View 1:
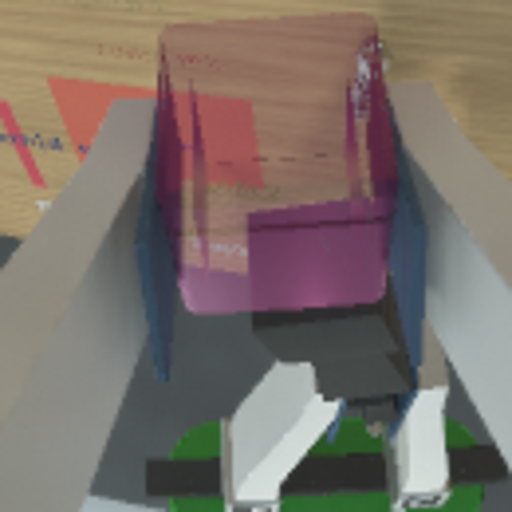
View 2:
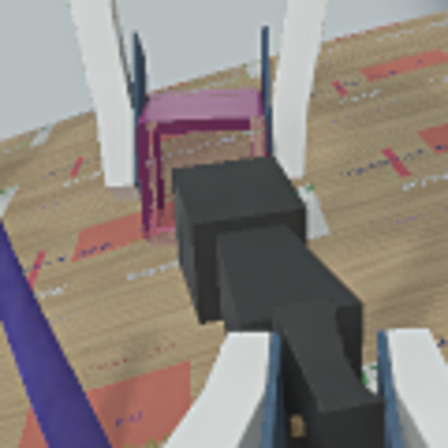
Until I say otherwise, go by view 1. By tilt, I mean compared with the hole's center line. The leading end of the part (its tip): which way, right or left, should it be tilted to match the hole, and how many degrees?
Right, 11°
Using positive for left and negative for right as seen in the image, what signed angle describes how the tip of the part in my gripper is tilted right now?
11°
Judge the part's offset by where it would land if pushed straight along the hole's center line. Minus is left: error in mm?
5 mm
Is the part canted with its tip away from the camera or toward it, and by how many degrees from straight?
Tip toward the camera, 9°
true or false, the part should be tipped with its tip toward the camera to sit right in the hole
false
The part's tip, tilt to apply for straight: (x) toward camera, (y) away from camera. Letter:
y
